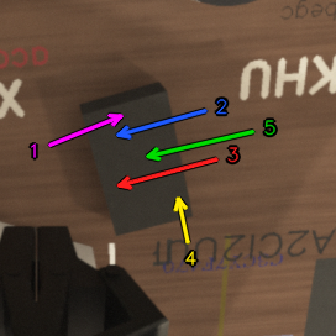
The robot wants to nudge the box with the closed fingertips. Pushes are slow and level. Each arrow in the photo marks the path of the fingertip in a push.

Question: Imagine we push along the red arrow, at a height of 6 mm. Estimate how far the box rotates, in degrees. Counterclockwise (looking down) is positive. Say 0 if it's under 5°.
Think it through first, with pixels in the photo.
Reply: The push goes from (216, 159) to (119, 185).
In the photo, it goes mostly left.
The center of mass is at (136, 161).
The push's line passes below the center of mass.
Pushing left, below the center of mass, turns it clockwise.
Answer: -45
